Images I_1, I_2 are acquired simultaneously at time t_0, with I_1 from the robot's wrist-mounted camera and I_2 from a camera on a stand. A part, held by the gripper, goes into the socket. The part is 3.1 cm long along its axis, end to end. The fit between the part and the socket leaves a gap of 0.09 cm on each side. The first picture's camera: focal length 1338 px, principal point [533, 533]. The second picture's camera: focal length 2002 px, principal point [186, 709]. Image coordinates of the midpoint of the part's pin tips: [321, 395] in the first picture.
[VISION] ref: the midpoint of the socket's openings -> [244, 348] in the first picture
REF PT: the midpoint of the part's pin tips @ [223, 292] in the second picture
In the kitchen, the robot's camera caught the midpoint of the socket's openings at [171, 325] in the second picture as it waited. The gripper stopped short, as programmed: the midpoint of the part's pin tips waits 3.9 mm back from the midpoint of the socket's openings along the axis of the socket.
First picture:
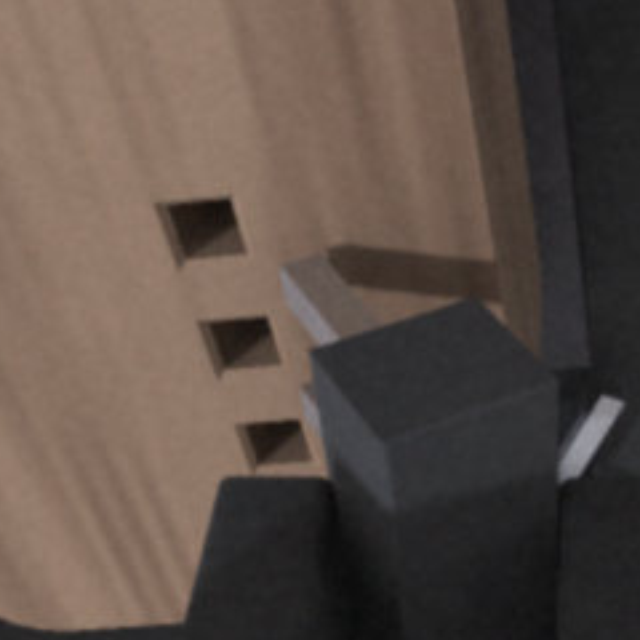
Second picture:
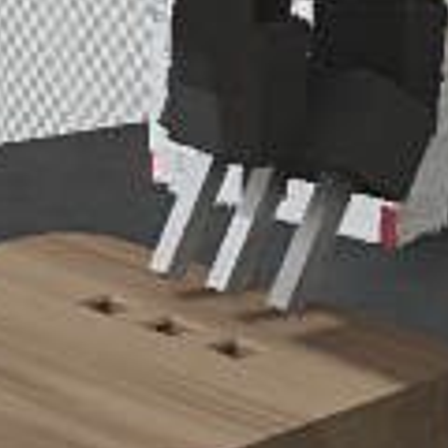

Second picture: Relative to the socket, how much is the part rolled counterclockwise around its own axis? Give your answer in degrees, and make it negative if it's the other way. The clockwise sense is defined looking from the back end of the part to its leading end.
-6.2

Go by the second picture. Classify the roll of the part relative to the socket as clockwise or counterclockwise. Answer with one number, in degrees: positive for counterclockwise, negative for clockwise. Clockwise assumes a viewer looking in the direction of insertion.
-6.2

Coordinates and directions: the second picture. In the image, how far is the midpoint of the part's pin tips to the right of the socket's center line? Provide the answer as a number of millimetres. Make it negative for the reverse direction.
7

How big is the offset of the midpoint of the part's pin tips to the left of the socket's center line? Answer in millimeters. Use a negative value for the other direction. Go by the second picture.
-7

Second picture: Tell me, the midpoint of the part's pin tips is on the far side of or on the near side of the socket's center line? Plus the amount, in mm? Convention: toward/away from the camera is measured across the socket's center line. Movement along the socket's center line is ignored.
3 mm to the far side

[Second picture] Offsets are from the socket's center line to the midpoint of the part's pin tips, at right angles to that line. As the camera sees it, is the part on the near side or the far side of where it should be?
the far side

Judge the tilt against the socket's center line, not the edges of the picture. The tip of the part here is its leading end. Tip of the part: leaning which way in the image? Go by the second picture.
Left

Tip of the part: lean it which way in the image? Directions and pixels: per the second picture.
Right

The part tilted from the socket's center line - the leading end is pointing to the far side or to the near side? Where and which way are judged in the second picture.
Near side

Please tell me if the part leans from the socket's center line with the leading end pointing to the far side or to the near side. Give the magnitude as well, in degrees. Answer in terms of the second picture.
23.4° to the near side
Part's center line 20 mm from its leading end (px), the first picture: [420, 525]
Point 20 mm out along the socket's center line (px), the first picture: [204, 504]
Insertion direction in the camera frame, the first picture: [0.01, -0.71, 0.70]
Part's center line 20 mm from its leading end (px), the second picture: [280, 154]
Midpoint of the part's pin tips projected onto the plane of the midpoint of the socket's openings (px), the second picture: [221, 320]
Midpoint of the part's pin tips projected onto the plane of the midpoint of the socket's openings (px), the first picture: [326, 367]

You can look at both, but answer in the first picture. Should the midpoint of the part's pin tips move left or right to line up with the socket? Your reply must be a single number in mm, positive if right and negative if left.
-7

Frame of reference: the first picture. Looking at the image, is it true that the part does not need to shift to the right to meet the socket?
Yes
